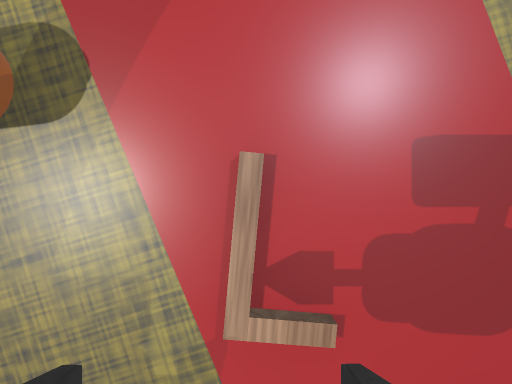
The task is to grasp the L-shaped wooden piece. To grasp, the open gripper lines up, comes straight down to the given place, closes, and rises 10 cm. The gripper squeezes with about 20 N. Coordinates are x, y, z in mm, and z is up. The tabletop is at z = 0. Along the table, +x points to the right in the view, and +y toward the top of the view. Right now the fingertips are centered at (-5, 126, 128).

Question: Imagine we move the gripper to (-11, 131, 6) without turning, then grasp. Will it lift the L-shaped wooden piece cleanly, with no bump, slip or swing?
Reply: Yes

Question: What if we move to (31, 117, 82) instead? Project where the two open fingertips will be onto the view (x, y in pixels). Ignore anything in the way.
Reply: (214, 342) and (393, 342)

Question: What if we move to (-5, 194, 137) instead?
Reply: (64, 151) and (350, 154)

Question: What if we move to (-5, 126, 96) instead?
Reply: (119, 336) and (319, 336)
